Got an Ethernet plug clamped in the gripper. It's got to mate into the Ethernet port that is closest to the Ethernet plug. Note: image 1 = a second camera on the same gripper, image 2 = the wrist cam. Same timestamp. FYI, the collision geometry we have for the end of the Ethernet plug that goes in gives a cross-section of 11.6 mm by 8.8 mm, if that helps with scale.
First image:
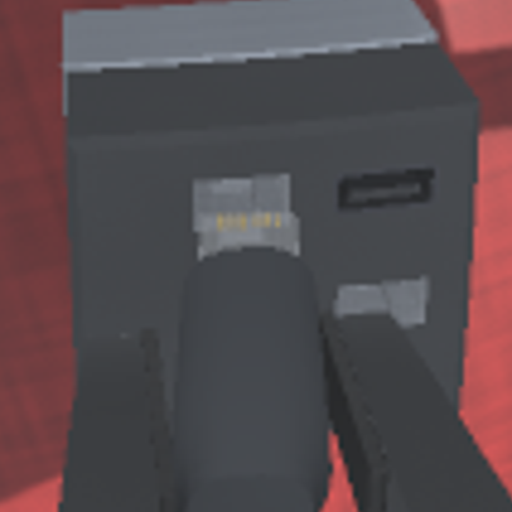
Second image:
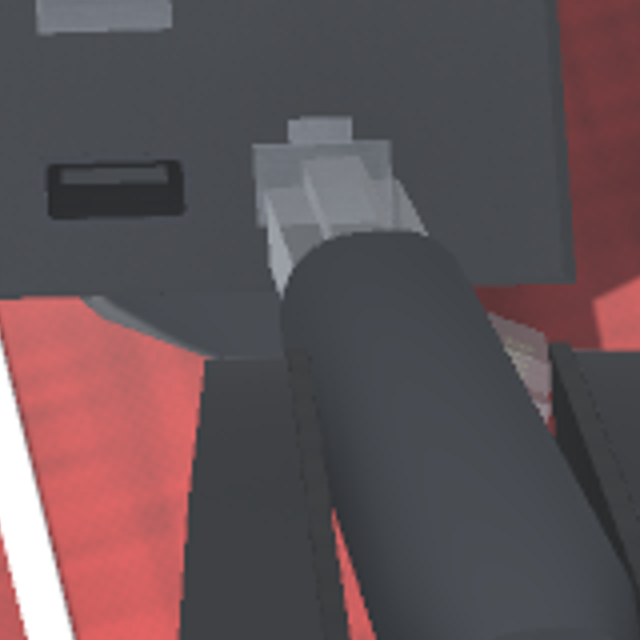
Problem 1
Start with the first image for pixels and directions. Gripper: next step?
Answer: Swing the Ethernet plug's back end 6° right, pivoting on its tip. Shift the Ethernet plug 0.7 mm toward the camera. Then guide it straight in.

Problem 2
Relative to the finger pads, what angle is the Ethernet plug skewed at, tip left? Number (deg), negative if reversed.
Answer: -7
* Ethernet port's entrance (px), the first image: [241, 203]
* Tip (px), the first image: [248, 236]
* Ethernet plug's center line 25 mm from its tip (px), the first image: [249, 342]
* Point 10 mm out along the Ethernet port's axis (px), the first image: [250, 239]
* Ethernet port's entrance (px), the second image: [323, 183]
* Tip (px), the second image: [333, 220]
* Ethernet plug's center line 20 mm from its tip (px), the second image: [391, 355]
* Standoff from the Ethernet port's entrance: 7.9 mm
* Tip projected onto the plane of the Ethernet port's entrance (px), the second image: [323, 175]
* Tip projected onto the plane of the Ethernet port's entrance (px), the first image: [241, 208]
